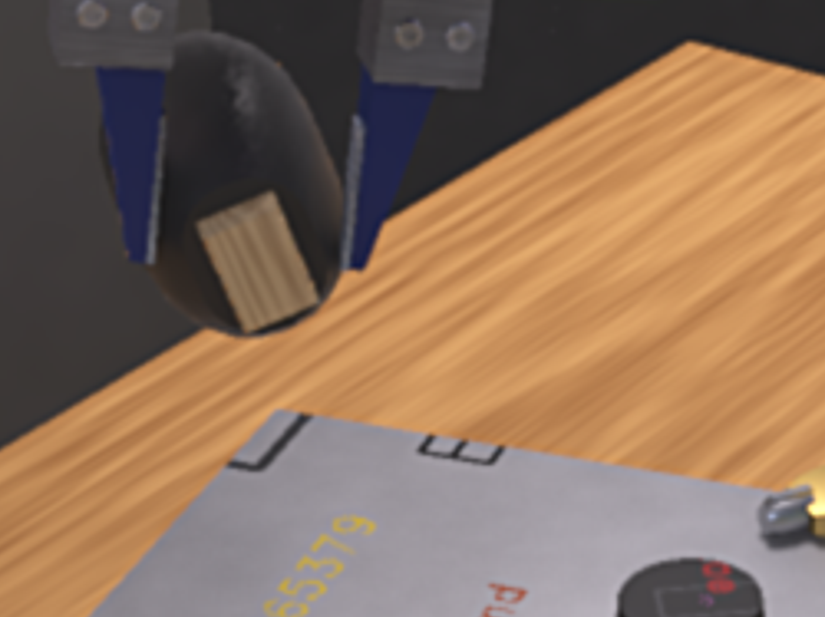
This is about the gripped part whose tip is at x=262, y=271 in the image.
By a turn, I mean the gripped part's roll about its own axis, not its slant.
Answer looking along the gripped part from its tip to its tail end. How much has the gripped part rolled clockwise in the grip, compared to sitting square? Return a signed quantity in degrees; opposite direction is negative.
-27

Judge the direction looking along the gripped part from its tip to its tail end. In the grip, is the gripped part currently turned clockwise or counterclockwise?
counterclockwise

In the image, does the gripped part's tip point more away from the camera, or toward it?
toward

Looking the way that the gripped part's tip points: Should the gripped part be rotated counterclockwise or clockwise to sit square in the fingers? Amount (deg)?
counterclockwise, 27°
